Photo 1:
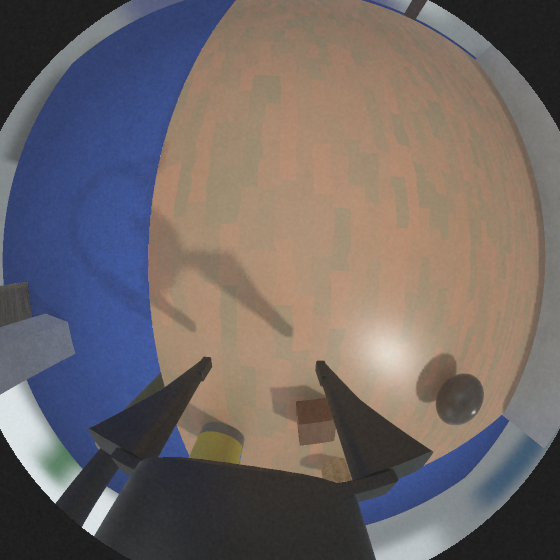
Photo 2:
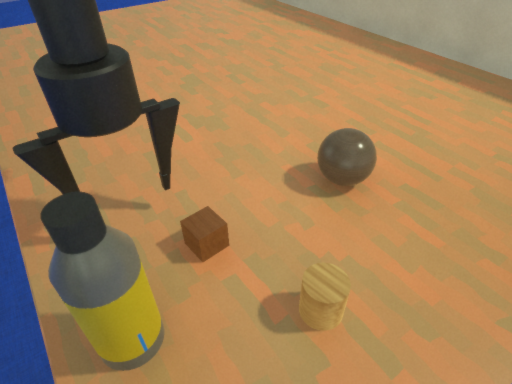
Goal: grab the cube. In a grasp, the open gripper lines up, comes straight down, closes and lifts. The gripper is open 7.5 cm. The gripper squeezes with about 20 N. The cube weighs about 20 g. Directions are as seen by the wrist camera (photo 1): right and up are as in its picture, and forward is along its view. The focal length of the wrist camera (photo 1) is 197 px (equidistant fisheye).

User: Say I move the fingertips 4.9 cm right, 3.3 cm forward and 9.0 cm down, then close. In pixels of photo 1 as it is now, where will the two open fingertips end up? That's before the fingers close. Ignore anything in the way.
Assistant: (279, 427) and (349, 421)

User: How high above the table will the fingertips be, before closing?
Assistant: 0.4 cm

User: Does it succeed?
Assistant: No.

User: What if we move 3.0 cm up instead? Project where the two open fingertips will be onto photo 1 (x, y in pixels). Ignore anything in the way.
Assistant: (208, 322) and (317, 325)

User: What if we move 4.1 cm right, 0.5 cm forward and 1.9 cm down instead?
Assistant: (268, 384) and (362, 379)

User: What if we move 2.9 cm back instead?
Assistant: (197, 380) and (323, 385)

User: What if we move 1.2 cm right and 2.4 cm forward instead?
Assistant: (235, 352) and (325, 353)

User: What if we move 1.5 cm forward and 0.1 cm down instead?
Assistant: (218, 356) and (312, 358)
